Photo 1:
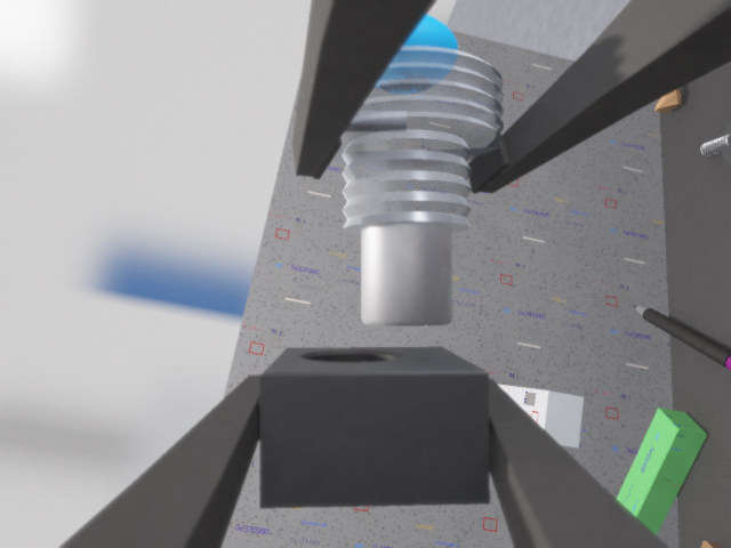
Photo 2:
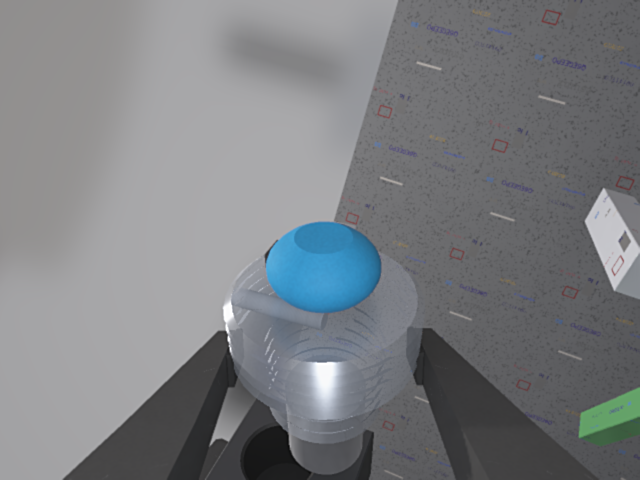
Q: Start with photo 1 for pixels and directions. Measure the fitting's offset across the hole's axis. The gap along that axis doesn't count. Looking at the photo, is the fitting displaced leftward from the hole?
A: No
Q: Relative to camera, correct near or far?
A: Near
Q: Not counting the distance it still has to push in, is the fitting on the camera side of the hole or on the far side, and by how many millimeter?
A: On the far side, 7.6 mm.
